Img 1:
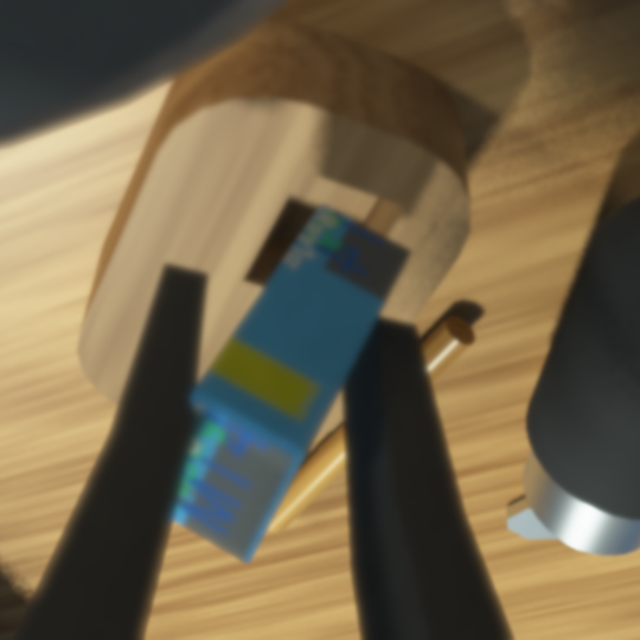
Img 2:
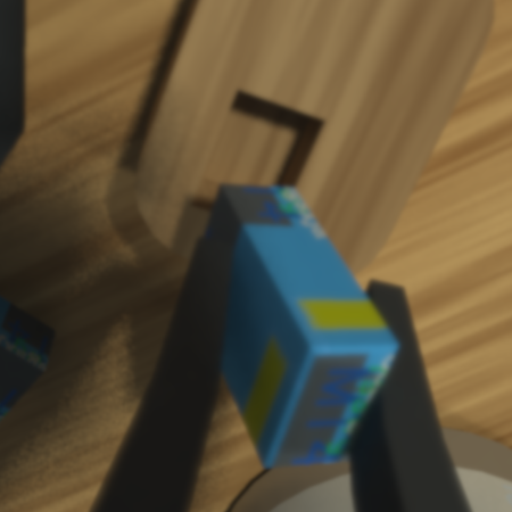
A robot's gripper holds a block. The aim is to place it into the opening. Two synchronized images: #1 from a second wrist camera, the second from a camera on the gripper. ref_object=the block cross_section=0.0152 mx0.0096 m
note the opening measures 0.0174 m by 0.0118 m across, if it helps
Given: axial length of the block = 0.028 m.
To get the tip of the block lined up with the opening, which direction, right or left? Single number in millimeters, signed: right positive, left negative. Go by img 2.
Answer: 2

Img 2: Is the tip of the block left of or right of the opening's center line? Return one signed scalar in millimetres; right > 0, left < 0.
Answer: -2

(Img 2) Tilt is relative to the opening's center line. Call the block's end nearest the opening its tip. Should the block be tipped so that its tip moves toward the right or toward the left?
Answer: Its tip should move toward the right.
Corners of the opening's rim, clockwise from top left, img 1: [302, 170], [406, 207], [339, 312], [242, 280]
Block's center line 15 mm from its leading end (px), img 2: [282, 318]
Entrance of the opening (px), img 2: [256, 163]
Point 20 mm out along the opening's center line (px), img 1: [315, 391]
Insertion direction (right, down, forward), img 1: [0.06, -0.60, 0.80]

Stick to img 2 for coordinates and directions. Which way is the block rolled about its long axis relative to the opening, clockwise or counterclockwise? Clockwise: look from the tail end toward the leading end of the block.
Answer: Counterclockwise

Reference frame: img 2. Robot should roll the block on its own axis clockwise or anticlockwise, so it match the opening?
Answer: clockwise

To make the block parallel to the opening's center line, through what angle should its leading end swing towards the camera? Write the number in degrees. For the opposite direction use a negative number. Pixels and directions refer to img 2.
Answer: -6.9
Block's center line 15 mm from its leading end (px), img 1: [284, 375]
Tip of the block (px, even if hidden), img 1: [342, 279]
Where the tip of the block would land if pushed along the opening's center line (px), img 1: [344, 212]
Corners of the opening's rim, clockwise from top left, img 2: [237, 89], [325, 120], [274, 232], [190, 205]
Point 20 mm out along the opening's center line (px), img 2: [257, 246]
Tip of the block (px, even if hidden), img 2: [238, 236]
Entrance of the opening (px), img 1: [321, 245]

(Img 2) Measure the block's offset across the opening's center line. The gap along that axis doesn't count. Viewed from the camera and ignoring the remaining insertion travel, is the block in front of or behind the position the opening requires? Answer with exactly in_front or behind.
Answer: behind
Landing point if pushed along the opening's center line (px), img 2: [239, 197]
